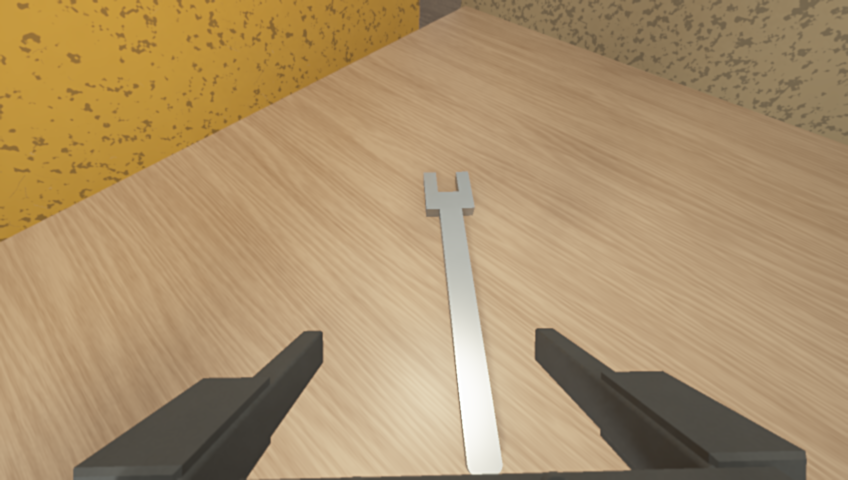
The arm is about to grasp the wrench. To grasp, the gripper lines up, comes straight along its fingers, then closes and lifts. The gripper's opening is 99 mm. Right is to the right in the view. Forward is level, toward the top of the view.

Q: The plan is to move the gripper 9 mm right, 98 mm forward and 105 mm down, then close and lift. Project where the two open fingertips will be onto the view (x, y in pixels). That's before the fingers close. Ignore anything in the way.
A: (380, 268) and (487, 267)

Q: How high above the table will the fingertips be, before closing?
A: 12 mm

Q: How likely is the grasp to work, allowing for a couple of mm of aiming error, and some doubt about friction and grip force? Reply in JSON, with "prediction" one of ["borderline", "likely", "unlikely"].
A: {"prediction": "likely"}

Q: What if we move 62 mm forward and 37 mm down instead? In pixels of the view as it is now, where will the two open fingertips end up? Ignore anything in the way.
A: (353, 268) and (499, 267)

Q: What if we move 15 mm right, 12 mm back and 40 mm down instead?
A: (365, 388) and (542, 385)

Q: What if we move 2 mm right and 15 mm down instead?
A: (335, 355) and (529, 352)

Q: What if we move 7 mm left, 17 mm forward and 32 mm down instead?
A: (329, 332) and (499, 330)

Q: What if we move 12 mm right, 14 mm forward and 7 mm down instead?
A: (355, 322) and (546, 320)

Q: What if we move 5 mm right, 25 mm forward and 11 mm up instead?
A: (337, 288) and (541, 286)

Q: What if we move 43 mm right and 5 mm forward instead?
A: (416, 336) and (620, 334)
